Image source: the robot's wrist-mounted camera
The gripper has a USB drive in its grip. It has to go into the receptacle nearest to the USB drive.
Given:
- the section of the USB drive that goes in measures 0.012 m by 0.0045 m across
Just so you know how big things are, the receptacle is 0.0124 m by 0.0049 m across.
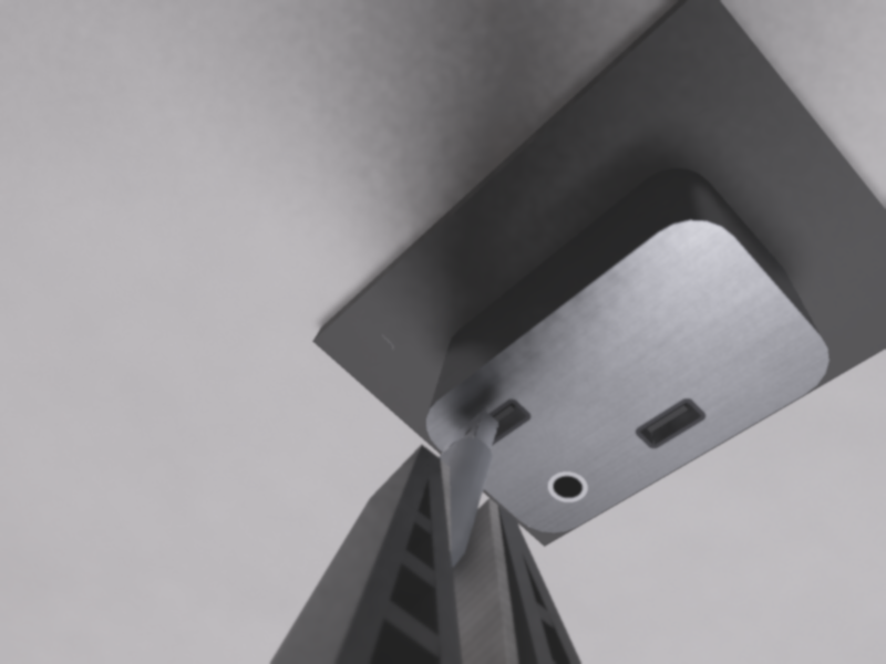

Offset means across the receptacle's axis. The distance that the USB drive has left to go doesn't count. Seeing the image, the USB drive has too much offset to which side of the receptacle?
The left
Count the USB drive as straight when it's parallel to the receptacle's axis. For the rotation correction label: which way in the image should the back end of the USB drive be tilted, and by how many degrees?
Right, 4°
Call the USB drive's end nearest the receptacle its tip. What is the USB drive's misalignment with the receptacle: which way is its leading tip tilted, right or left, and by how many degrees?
Right, 4 degrees
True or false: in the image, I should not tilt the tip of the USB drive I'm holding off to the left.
False
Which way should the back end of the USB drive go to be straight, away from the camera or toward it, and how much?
Away from the camera, 5 degrees.
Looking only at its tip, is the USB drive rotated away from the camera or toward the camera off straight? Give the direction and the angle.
Away from the camera, 5°
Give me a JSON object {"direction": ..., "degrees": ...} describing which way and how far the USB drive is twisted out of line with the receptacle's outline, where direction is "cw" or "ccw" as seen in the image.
{"direction": "ccw", "degrees": 4}
